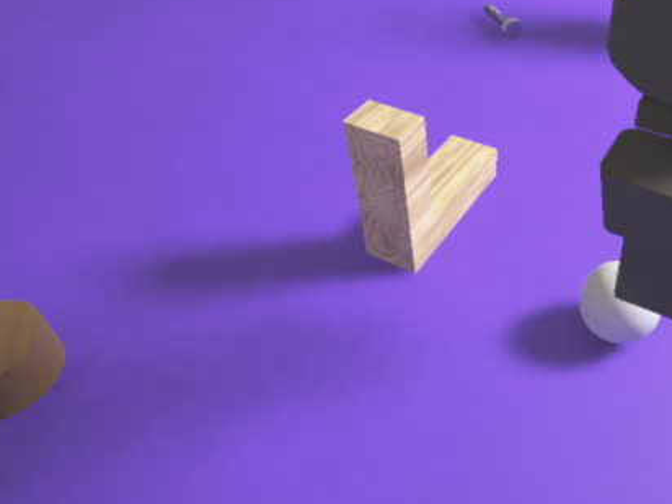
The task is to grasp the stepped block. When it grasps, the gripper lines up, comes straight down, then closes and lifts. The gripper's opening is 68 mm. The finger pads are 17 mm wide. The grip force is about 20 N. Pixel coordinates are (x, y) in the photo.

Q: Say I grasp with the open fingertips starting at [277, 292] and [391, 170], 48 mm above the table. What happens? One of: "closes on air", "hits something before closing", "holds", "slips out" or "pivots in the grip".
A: hits something before closing
